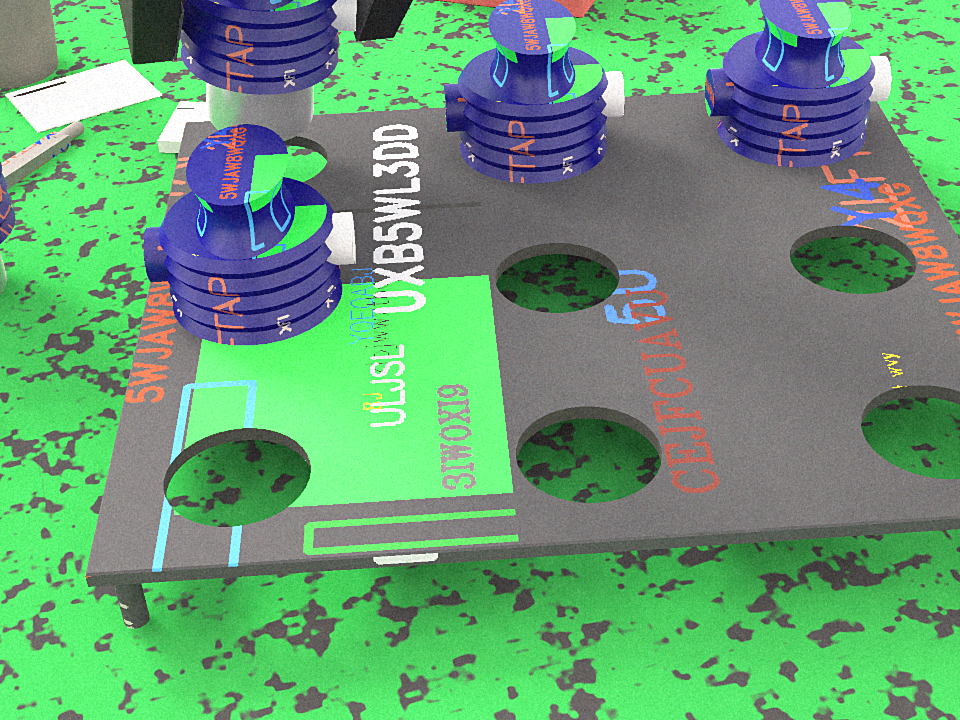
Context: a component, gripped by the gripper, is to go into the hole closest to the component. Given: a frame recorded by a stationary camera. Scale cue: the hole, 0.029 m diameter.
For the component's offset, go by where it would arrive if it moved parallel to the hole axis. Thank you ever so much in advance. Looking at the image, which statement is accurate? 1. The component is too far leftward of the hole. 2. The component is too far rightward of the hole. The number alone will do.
1
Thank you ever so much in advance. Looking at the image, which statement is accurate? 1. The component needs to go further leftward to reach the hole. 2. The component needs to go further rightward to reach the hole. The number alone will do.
2
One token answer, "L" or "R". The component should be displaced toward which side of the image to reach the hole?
R
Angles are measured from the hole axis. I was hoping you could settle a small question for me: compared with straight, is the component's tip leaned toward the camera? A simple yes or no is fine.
No
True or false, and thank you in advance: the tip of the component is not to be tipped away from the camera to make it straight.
True
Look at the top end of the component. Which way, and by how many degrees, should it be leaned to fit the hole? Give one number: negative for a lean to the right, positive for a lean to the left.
+7°
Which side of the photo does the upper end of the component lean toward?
The right.
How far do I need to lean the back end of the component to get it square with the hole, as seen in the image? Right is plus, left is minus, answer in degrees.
-7°
